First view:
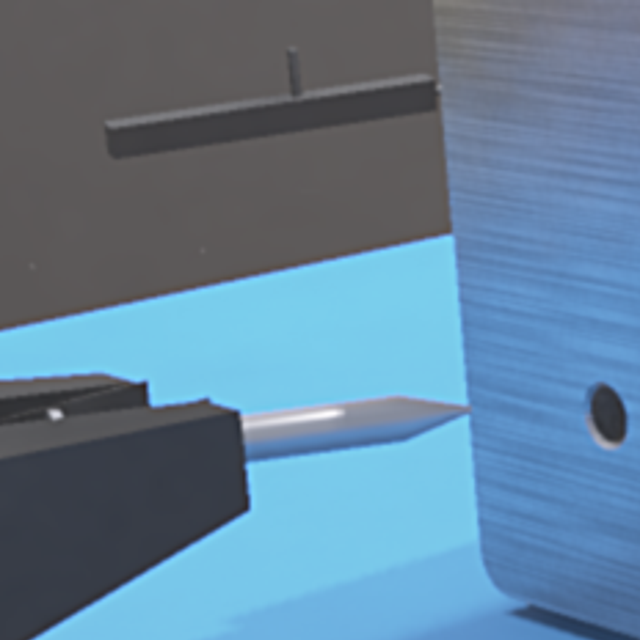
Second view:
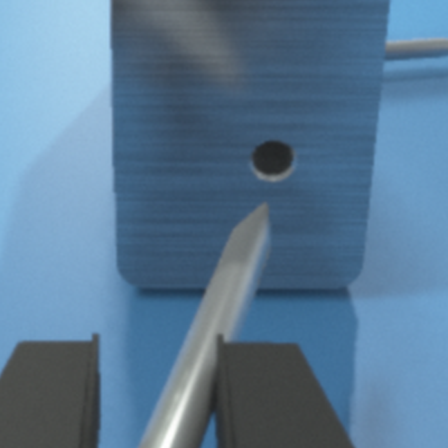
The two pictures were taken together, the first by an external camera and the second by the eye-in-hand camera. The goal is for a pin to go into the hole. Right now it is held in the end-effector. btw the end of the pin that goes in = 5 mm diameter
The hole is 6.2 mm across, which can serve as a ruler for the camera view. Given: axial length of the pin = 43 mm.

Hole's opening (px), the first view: (605, 415)
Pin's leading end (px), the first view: (470, 409)
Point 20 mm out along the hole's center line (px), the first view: (452, 461)
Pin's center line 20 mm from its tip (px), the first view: (281, 434)
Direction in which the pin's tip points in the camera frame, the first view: [0.98, -0.15, 0.14]
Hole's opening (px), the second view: (273, 160)
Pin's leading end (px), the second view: (265, 205)
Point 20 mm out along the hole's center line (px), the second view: (296, 258)
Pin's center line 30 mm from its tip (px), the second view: (191, 393)
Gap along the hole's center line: 15 mm
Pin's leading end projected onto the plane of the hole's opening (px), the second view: (252, 139)
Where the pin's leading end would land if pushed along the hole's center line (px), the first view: (582, 376)
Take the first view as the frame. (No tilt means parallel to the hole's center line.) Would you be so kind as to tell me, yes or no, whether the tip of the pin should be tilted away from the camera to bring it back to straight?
Yes
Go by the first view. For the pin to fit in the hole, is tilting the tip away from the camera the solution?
Yes
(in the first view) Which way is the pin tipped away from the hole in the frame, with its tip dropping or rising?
dropping
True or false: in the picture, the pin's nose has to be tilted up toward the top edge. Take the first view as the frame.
True
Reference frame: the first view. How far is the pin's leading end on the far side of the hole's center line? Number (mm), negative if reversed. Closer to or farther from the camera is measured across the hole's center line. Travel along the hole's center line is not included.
2
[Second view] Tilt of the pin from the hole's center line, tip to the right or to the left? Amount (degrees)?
Right, 20 deg
